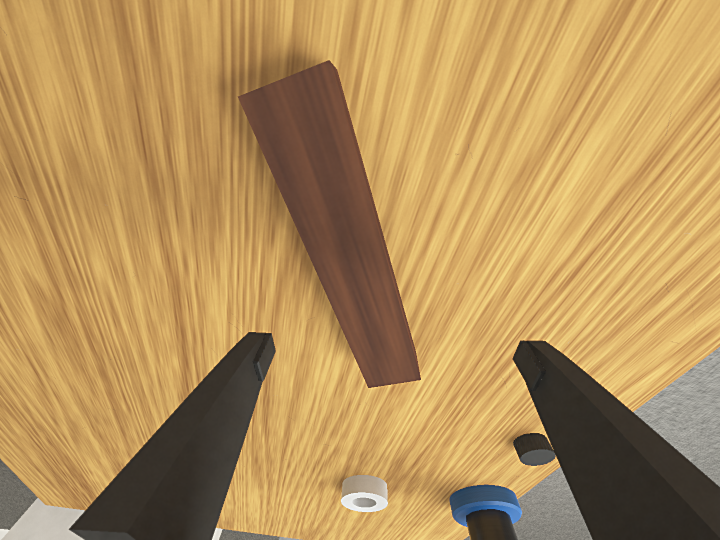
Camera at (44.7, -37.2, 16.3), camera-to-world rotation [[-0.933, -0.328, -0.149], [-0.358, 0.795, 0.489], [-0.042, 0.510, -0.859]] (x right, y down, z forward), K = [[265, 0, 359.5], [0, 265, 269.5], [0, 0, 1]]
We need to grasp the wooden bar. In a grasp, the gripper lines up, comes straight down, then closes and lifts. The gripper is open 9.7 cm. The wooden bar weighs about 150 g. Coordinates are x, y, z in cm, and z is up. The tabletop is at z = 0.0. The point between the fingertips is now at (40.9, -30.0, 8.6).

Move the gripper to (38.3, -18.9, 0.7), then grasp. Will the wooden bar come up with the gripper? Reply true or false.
false

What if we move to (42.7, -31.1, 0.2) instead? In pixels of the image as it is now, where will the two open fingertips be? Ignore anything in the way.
(292, 226) and (442, 228)

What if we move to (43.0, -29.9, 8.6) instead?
(223, 328) and (468, 335)

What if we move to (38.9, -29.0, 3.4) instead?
(330, 298) and (493, 302)

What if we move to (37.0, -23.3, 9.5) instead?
(316, 459) and (503, 468)
